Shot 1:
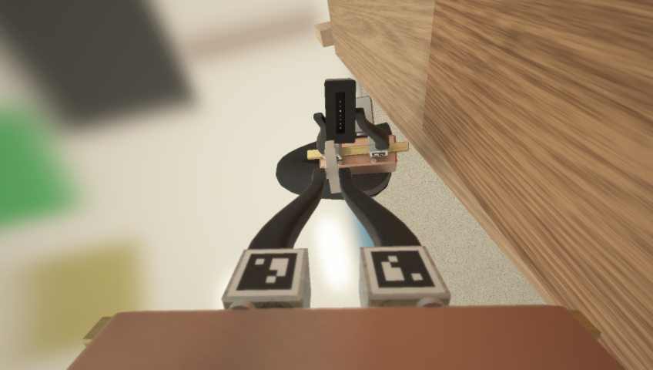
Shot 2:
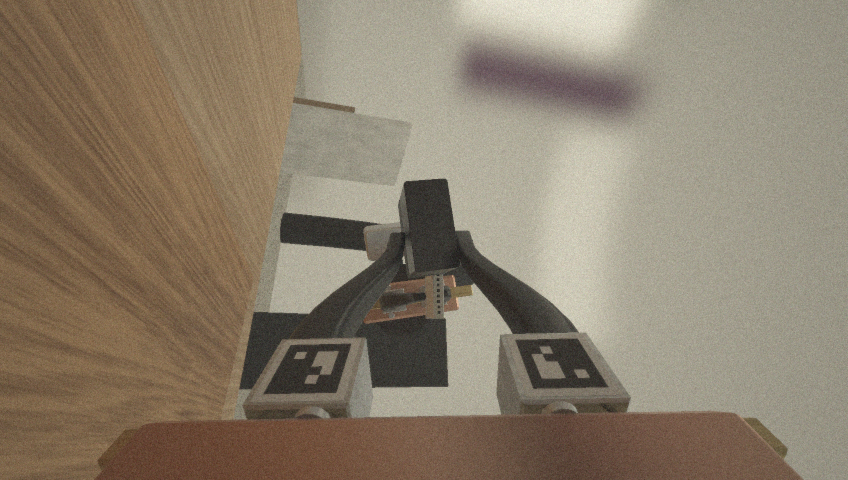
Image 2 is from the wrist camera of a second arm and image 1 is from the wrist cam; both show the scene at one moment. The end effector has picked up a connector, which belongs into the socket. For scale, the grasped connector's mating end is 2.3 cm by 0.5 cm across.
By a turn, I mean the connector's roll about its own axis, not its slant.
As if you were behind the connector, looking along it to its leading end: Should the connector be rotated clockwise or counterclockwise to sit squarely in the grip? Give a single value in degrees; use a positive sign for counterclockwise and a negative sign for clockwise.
-7

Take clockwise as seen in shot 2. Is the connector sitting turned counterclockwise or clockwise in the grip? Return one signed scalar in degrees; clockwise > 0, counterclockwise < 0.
7

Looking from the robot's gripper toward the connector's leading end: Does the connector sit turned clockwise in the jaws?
No

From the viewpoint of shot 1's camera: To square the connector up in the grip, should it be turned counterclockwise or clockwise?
Clockwise
